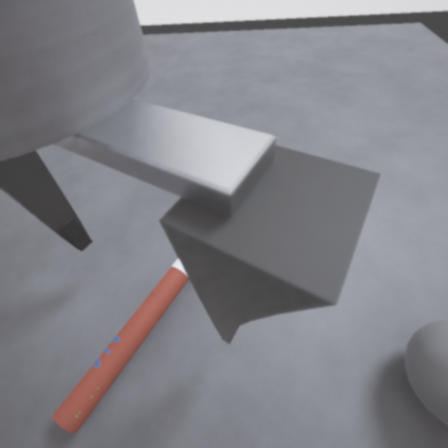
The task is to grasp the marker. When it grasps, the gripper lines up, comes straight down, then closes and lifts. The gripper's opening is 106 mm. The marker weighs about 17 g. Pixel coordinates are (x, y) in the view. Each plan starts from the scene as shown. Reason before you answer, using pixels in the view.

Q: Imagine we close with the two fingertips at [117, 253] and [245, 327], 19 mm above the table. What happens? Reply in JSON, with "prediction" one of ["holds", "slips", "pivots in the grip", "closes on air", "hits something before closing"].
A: Way in: clear.
Between the pads: nothing. They close 3 mm short of it.
Answer: {"prediction": "closes on air"}

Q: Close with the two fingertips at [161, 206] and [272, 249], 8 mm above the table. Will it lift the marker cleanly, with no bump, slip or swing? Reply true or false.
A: Way in: clear.
Between the pads: nothing. They close 4 mm to the side of it.
Answer: false
